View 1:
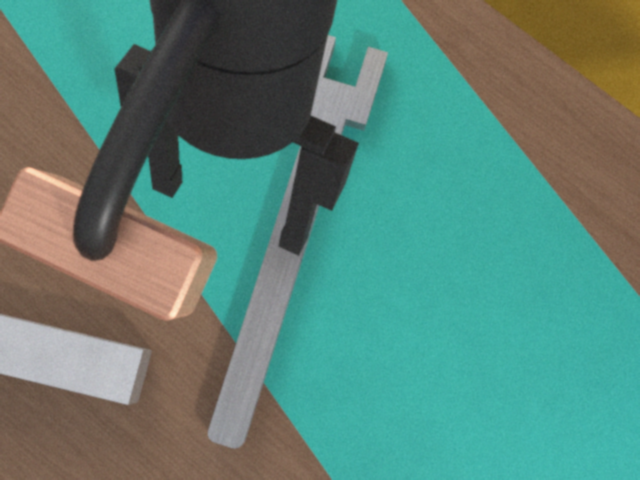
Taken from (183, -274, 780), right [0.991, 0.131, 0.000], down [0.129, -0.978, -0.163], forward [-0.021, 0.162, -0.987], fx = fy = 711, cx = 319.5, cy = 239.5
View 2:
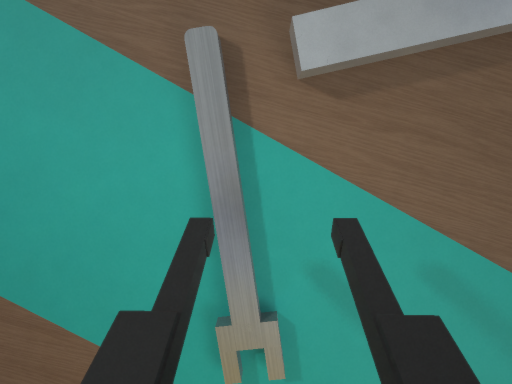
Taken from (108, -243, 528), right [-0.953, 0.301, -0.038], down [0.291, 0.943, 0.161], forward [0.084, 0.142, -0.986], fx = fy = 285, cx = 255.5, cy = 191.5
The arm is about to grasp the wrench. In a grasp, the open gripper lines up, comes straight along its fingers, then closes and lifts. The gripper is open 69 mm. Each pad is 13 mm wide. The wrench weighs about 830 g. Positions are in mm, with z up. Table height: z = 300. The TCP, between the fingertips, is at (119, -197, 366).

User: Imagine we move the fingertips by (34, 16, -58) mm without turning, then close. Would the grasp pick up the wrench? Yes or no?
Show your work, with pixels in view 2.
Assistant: Open fingertips: (194, 237) and (279, 237)
Their height above the table: 8 mm
Way in: clear.
The fingers overlap it by 8 mm from their tips.
Width at the pads: 25 mm
Once gripped, the pads press on it about 5° from head-on.
Weight: about 830 g
Center of mass: (233, 235)
The pads can hold that.
Answer: Yes
